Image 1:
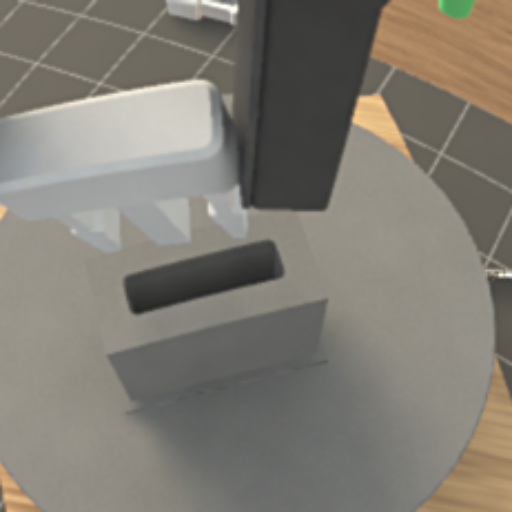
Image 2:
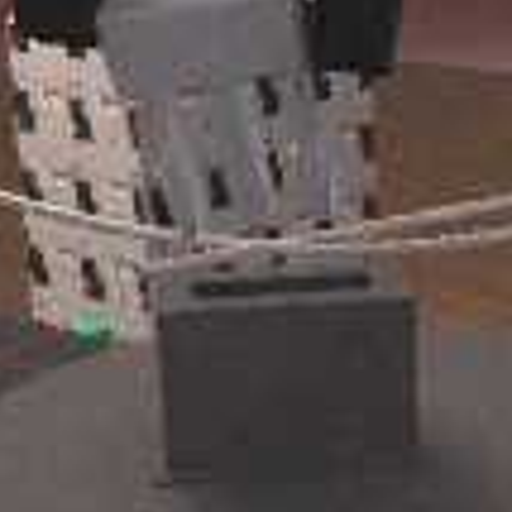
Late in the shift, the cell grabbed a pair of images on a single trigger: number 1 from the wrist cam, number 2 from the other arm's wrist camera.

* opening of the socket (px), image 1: [203, 275]
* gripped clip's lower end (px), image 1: [174, 223]
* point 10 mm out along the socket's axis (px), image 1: [199, 247]
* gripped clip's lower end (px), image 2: [259, 218]
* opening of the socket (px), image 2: [282, 285]
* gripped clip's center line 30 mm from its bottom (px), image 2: [211, 47]
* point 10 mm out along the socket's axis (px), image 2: [279, 224]
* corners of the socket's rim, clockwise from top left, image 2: [191, 283], [367, 272], [373, 288], [192, 299]
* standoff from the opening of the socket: 9.4 mm
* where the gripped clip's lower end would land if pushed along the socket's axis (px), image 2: [262, 275]
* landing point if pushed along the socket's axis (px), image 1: [180, 250]
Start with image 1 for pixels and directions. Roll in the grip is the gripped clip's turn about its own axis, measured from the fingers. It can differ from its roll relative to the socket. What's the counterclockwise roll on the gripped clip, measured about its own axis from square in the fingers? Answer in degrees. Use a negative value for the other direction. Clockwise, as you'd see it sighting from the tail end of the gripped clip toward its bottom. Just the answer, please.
1.6
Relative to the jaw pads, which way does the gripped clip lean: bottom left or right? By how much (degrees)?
right, 14.7 degrees
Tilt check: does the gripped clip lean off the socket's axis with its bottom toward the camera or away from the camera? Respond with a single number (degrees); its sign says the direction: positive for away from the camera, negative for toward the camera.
13.2
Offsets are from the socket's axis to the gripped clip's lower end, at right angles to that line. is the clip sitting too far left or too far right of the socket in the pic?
too far left
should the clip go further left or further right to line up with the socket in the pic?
further right
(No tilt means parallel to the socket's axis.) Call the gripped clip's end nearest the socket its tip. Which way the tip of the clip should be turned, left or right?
It should be turned to the left.
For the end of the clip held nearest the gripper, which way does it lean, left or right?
left
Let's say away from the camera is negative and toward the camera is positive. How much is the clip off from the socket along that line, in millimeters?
-5.9 mm
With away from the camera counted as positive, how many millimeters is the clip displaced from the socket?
5.9 mm
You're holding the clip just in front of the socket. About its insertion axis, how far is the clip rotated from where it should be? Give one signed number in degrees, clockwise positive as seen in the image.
+13.9°
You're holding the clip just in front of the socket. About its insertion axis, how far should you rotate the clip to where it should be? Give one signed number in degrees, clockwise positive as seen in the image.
-13.9°
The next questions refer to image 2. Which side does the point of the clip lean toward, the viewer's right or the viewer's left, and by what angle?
The viewer's right, 11.5°
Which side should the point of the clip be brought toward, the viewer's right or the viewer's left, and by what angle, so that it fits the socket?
The viewer's left, 11.5°
